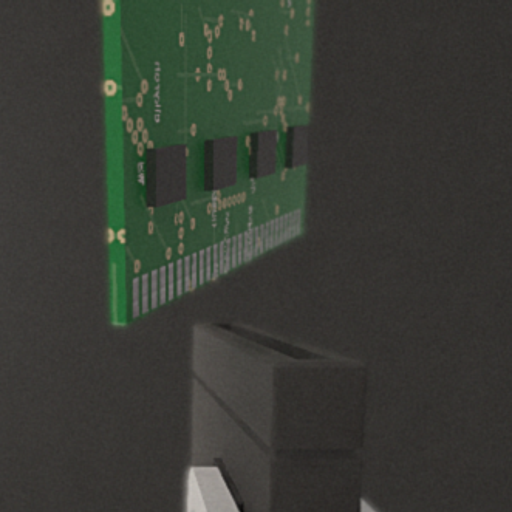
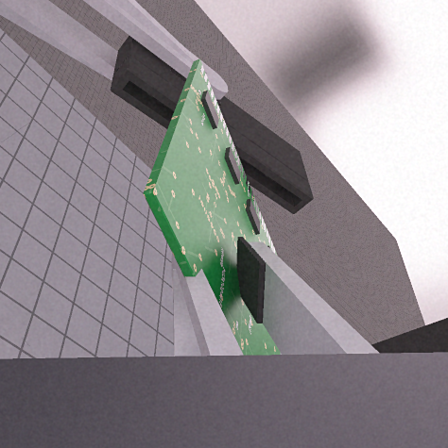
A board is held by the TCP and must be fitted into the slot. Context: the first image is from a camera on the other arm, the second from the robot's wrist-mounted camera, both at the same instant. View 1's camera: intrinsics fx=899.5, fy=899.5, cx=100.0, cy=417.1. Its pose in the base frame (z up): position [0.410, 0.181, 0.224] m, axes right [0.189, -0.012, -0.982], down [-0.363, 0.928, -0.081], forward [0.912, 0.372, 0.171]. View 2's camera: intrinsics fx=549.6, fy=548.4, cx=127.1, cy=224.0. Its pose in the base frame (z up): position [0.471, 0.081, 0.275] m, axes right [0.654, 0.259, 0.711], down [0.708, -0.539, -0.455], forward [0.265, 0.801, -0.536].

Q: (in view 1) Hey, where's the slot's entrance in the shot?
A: (254, 336)
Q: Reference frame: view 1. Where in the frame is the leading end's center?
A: (228, 269)
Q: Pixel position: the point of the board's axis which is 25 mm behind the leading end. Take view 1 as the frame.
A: (233, 37)
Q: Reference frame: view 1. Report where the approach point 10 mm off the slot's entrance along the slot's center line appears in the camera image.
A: (256, 246)
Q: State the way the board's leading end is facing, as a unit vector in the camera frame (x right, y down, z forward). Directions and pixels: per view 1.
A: [0.03, 0.94, 0.34]
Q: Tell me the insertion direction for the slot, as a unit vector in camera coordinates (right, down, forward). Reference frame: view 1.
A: [0.00, 0.99, 0.15]
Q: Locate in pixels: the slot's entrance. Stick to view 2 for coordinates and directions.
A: (218, 148)
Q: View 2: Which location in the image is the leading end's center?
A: (239, 166)
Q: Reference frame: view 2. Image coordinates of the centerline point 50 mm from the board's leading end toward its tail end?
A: (226, 296)
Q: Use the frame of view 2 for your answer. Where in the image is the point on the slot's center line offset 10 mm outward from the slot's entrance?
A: (220, 170)
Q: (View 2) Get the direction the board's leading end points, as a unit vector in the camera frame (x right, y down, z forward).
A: [0.21, -0.54, 0.82]
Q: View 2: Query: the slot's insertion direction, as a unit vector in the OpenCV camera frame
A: [0.07, -0.66, 0.75]
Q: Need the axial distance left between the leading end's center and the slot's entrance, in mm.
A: 7.5 mm
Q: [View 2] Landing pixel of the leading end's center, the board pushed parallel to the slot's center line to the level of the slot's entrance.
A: (236, 150)
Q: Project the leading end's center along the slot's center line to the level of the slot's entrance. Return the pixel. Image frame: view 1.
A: (227, 334)
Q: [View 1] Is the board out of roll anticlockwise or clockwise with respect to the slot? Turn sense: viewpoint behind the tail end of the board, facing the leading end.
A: clockwise
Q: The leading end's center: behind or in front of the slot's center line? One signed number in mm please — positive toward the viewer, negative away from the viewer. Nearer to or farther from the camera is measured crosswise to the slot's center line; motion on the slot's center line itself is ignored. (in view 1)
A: -3.7
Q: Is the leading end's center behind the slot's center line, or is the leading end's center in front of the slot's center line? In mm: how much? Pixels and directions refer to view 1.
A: behind, 3.7 mm
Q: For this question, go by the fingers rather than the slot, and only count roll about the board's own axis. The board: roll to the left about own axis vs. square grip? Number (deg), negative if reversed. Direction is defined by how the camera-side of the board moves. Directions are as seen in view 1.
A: -25.3
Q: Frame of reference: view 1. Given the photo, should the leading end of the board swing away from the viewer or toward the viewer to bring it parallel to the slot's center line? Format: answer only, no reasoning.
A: toward
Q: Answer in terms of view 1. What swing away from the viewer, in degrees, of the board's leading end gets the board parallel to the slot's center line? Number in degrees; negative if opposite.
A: -11.1
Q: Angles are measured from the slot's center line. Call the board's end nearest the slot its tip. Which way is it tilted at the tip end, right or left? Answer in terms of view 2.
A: right
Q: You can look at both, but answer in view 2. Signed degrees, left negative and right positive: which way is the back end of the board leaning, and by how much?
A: -6.2°
